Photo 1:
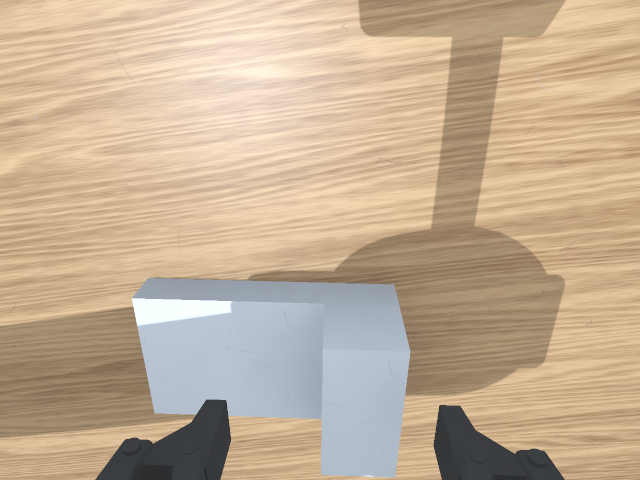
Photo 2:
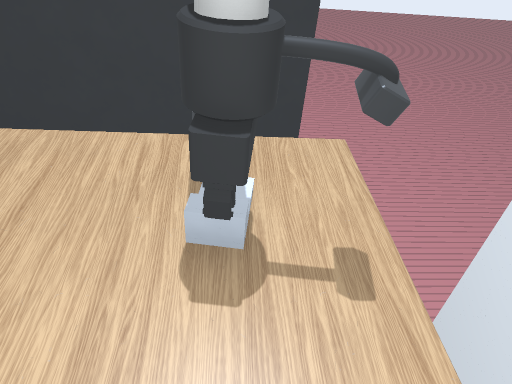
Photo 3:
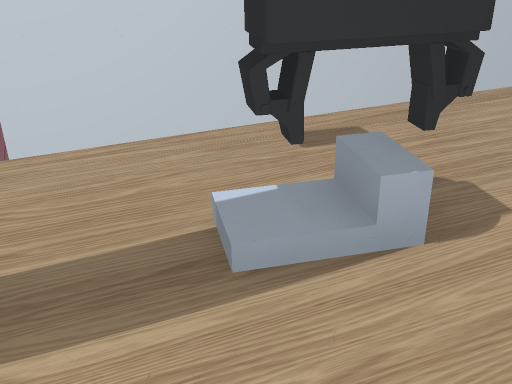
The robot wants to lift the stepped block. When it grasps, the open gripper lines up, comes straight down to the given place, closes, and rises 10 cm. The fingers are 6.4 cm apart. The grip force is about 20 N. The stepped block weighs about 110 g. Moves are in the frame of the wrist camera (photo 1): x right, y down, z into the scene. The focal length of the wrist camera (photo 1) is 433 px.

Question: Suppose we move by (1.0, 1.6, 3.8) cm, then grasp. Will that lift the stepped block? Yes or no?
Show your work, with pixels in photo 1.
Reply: Open fingertips: (273, 420) and (435, 424)
Their height above the table: 2.1 cm
Way in: clear.
The fingers overlap it by 1.9 cm from their tips.
Width at the pads: 2.6 cm
Once gripped, the pads press on it head-on.
Weight: about 110 g
Center of mass: (296, 362), 3.4 cm horizontally from the middle of where it's gripped
The pads can hold that.
Answer: Yes
